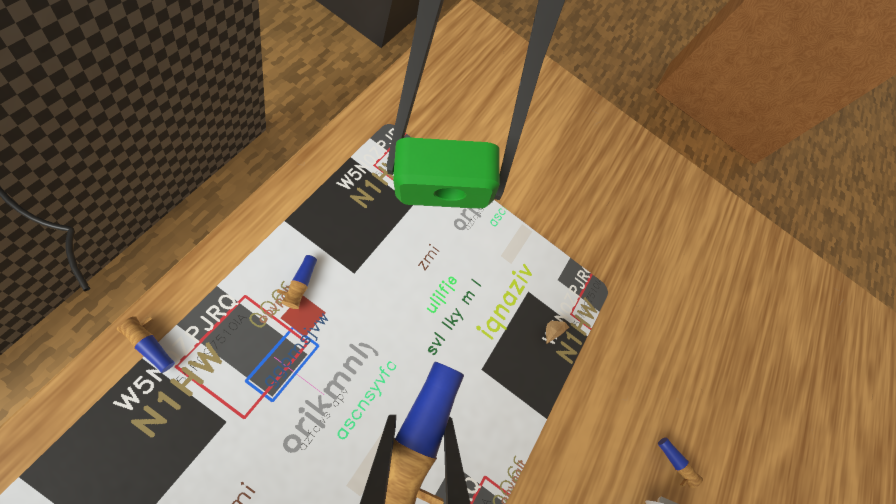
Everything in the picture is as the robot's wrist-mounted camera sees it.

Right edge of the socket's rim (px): [465, 195]

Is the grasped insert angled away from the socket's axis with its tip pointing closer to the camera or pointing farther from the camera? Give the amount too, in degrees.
Farther, 2°
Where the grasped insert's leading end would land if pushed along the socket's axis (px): [455, 194]
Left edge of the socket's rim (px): [434, 194]
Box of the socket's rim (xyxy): [434, 188, 465, 200]
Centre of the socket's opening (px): [449, 194]

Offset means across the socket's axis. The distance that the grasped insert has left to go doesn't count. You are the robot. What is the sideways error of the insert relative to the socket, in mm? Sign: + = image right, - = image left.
+2.1 mm

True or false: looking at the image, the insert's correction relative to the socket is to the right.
False
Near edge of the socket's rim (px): [450, 188]
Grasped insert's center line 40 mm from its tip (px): [395, 494]
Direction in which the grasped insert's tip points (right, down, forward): [0.40, -0.88, 0.27]
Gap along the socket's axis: 59.6 mm

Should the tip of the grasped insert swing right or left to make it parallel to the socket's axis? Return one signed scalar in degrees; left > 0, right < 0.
21
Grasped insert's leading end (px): [449, 368]
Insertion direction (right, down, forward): [0.04, -0.96, 0.26]
